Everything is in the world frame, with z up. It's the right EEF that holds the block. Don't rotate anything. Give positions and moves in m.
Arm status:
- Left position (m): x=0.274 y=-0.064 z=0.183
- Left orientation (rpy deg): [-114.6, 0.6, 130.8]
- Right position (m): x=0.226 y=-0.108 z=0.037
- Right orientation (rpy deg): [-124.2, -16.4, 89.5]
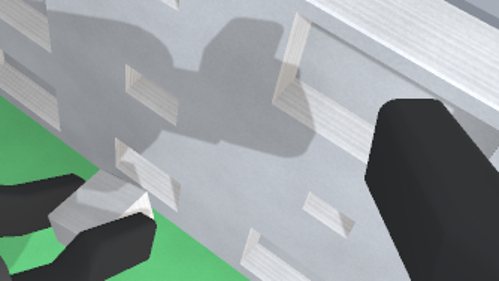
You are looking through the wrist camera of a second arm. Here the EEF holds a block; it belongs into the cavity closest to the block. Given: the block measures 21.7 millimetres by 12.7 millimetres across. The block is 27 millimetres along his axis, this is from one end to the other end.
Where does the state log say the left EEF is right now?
x=0.274 y=-0.064 z=0.183
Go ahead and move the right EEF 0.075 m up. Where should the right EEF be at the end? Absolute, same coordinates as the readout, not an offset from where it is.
x=0.226 y=-0.108 z=0.112
